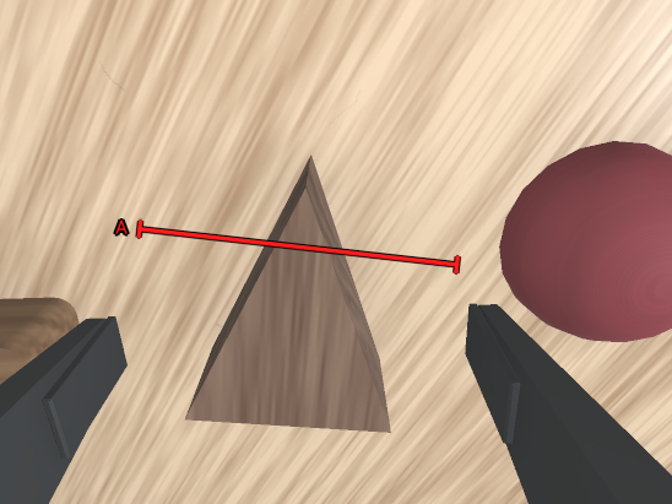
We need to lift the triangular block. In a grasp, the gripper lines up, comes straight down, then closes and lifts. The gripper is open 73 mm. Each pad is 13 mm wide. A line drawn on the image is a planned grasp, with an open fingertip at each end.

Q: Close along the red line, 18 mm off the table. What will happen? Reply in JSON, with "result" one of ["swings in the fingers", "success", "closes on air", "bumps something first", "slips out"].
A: {"result": "success"}
